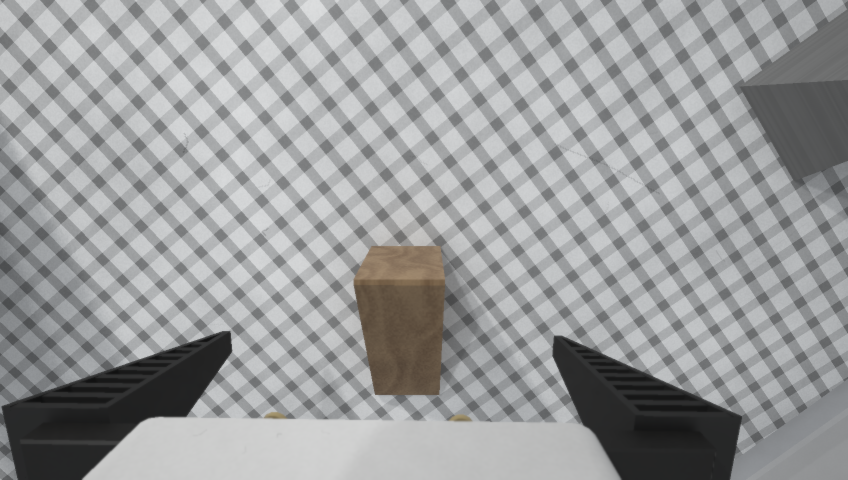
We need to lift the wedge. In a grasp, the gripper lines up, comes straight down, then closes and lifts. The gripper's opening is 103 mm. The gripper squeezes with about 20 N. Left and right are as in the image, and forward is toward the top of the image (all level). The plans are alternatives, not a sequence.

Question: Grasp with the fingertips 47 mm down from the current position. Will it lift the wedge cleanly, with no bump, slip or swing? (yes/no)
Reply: yes

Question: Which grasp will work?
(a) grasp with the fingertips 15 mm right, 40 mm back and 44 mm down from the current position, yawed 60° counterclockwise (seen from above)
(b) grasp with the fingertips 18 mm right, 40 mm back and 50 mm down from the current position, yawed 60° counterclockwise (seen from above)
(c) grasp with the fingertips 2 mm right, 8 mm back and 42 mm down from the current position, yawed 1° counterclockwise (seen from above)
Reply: (c)

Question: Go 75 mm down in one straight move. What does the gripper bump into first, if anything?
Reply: The table

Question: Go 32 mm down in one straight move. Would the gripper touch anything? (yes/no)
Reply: no

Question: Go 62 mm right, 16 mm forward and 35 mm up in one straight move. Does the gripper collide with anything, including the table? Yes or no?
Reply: No

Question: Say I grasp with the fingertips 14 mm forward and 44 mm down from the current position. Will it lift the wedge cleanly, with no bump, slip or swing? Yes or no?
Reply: Yes

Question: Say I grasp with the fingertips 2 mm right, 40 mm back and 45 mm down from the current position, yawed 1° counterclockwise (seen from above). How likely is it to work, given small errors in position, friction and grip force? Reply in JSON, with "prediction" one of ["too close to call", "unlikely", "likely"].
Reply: {"prediction": "too close to call"}

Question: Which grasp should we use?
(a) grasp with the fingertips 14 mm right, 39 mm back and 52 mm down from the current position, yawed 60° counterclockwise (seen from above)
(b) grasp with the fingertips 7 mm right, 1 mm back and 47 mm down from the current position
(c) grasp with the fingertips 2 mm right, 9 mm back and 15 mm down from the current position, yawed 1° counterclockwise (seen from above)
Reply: (b)

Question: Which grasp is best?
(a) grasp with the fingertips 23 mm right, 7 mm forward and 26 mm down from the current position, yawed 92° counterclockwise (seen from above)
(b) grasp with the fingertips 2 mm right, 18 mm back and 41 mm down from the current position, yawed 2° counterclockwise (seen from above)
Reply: (b)

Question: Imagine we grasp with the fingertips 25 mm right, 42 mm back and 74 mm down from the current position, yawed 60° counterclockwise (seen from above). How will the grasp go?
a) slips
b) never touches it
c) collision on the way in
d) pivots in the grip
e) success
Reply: c
